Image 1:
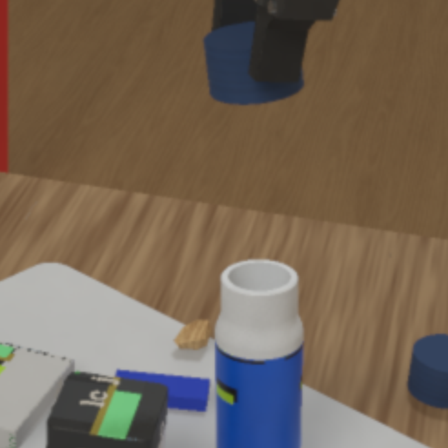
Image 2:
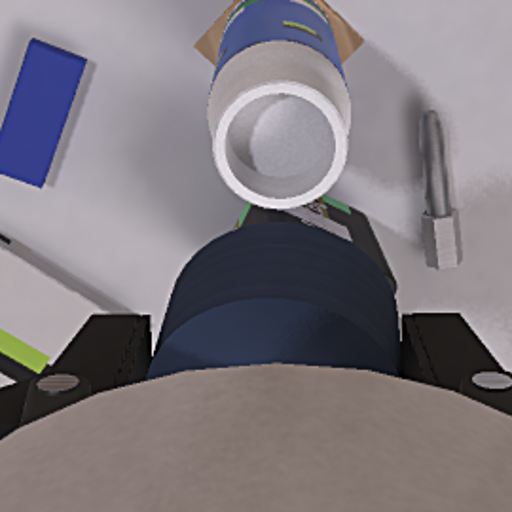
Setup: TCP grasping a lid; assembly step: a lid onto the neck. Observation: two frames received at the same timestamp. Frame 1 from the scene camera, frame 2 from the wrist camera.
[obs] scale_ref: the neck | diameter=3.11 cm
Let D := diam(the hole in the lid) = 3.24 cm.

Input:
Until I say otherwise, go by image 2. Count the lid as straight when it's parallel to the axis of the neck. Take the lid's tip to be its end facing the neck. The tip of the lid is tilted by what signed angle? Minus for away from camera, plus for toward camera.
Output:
+5°
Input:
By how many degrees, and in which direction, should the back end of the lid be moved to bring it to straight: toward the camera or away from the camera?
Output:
5°, toward the camera
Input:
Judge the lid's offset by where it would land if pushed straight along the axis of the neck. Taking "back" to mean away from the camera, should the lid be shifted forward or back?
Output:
forward
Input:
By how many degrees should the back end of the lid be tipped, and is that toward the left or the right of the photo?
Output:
4°, toward the right.
